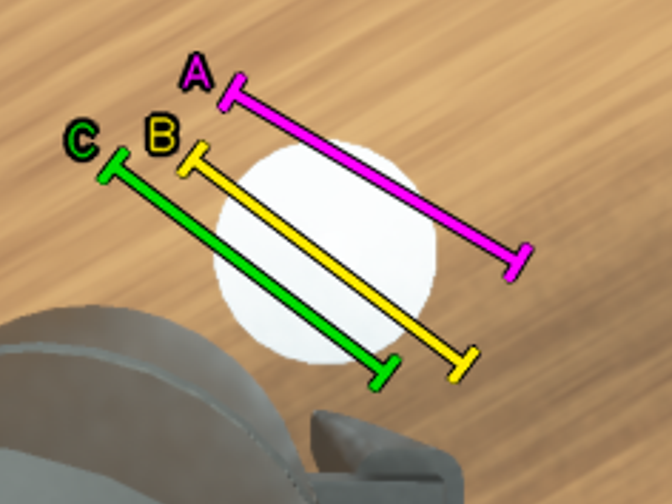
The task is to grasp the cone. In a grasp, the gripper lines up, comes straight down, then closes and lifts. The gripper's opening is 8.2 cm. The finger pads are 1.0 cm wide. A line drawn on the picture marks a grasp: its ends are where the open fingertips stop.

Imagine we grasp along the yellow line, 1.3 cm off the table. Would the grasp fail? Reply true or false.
true
